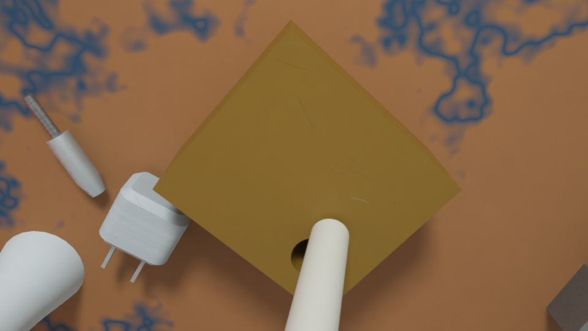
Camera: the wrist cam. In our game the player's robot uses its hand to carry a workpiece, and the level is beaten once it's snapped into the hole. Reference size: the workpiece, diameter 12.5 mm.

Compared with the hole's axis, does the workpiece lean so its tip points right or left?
right

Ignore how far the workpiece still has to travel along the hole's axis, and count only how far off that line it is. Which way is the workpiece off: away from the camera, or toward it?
toward

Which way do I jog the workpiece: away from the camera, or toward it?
away
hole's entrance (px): (312, 257)
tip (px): (329, 235)
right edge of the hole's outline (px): (334, 255)
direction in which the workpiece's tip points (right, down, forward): [0.17, -0.37, 0.92]
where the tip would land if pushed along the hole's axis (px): (329, 234)
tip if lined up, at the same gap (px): (312, 259)
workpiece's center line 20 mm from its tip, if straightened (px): (334, 270)
